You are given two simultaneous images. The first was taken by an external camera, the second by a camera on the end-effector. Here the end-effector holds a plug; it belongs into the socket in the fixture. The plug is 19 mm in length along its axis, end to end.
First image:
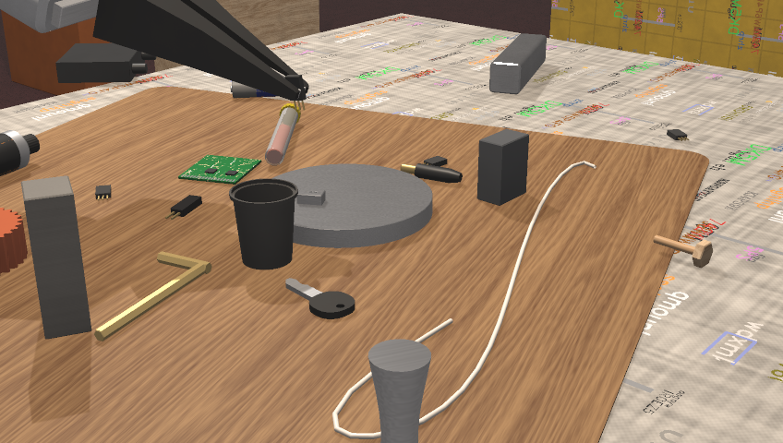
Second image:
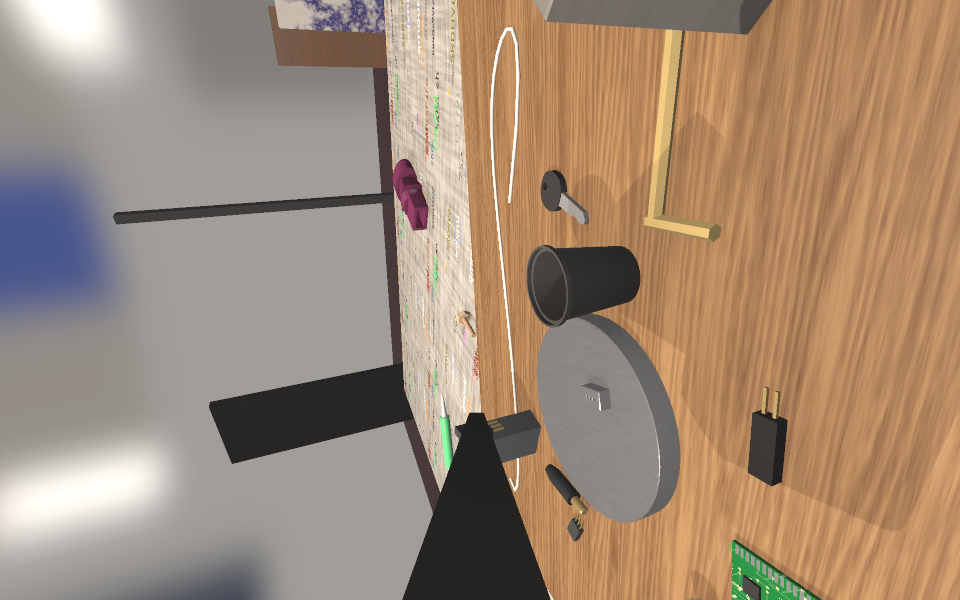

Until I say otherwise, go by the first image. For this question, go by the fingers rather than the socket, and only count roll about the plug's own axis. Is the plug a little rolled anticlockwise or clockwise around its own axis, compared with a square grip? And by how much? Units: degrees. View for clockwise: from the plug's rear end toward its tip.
0°

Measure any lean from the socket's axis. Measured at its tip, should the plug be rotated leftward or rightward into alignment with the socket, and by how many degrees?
Leftward, 9°

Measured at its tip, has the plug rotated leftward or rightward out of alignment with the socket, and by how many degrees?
Rightward, 9°

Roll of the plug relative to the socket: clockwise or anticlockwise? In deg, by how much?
Clockwise, 17°

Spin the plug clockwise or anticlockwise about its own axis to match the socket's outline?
Anticlockwise

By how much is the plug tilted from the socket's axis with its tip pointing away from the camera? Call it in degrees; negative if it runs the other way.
1

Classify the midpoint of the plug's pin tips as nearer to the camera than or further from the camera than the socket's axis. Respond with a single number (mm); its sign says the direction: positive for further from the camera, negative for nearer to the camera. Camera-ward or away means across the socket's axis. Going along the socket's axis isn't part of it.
0.4
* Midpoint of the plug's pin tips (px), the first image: (300, 109)
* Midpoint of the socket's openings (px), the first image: (311, 191)
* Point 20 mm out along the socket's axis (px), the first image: (309, 157)
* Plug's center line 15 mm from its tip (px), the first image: (294, 83)
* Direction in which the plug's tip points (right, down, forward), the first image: [0.16, 0.90, 0.40]
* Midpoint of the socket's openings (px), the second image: (590, 398)
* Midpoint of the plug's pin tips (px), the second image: (500, 424)
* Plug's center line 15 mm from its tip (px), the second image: (468, 433)
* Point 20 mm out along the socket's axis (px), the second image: (552, 408)
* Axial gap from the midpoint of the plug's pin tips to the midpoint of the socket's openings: 47.1 mm
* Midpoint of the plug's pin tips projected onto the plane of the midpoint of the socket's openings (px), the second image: (595, 398)
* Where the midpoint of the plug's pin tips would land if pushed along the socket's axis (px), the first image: (303, 191)

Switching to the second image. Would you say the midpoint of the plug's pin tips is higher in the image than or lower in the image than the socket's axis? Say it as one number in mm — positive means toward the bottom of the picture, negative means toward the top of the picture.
0.9

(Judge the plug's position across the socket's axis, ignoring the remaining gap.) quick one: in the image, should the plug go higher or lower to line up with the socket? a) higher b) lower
a
